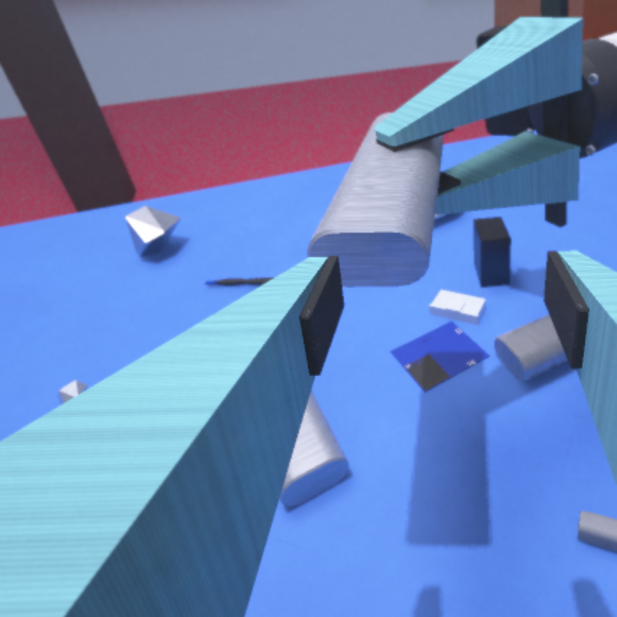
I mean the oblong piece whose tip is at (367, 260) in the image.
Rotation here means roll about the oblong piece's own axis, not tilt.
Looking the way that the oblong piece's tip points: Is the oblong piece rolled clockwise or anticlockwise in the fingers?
anticlockwise
